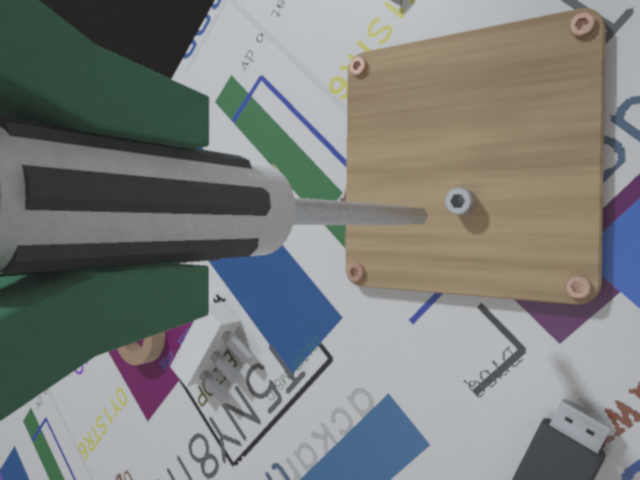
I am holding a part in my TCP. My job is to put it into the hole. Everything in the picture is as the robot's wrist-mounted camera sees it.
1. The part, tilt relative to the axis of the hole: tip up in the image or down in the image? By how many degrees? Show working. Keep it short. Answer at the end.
Tip at [420, 216]
50 mm back along its center line: [317, 212]
If it were straight, that would be at [317, 210]
The difference has a component of 1.5 px down in the image
At about 5.24 px/mm, that's 1.5 / 5.24 = 0.3 mm
Its rear end leans asin(0.3 / 50) = 0° that way
=> 0°

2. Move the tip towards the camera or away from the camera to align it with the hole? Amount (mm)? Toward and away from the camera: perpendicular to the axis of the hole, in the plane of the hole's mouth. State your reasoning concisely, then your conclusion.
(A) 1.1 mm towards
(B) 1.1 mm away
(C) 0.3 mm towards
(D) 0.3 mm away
Tip at [420, 216], hole at [457, 201]
Gap along the axis ≈ 31.3 mm
Pushed straight in, it lands at [459, 218]
Its miss has a component of 3.4 px towards the camera
Scale that way ≈ 3.05 px/mm
Offset = 3.4 / 3.05 = 1.1 mm
=> B

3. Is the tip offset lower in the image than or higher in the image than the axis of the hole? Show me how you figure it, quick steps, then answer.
Tip at [420, 216], hole at [457, 201]
Gap along the axis ≈ 31.3 mm
Pushed straight in, it lands at [459, 218]
Its miss has a component of 17.0 px down in the image
Scale that way ≈ 3.13 px/mm
Offset = 17.0 / 3.13 = 5.4 mm
=> Lower
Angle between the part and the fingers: 0°
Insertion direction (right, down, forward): [0.56, 0.00, 0.83]
